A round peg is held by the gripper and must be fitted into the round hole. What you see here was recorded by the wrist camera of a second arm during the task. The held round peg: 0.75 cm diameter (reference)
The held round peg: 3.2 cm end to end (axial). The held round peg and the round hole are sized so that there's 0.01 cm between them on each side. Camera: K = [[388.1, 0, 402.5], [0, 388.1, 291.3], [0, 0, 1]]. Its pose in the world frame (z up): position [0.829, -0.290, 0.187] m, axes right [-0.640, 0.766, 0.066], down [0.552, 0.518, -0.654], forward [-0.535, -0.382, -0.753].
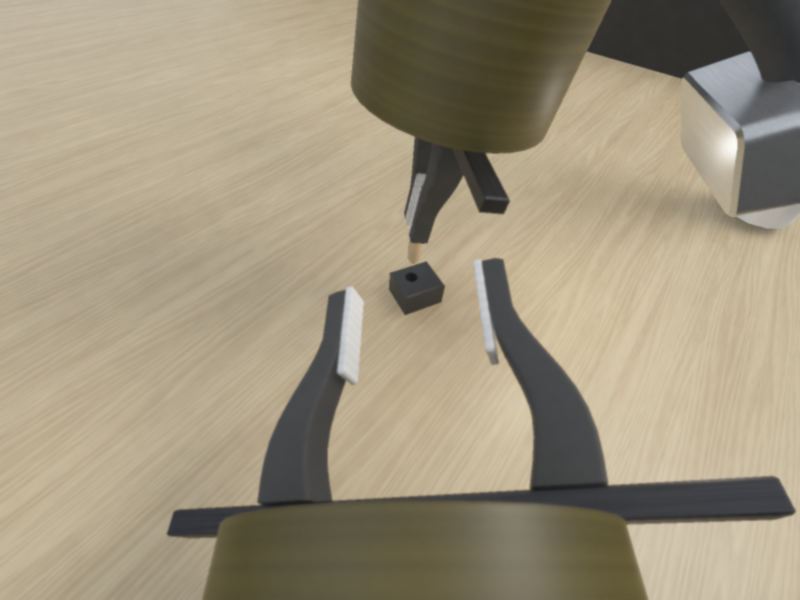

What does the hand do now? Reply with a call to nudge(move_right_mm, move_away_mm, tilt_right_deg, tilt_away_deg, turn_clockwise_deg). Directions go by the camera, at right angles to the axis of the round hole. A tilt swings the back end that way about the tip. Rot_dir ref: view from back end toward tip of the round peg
nudge(0.0, 0.0, 0, 0, 0)
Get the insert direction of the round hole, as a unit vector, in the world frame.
[0.00, 0.00, -1.00]
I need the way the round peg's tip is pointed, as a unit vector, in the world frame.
[0.00, 0.00, -1.00]
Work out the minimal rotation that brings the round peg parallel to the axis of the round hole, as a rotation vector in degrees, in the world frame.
[0, 0, 0]
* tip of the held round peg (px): x=413, y=262
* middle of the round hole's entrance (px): x=411, y=277
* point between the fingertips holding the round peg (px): x=414, y=230
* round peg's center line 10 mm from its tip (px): x=414, y=250
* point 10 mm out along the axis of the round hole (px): x=412, y=265
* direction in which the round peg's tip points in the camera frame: [-0.07, 0.65, 0.75]
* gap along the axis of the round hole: 12.0 mm
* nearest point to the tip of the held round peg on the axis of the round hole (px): x=413, y=262
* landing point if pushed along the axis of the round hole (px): x=411, y=277
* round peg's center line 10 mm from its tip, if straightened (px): x=414, y=250
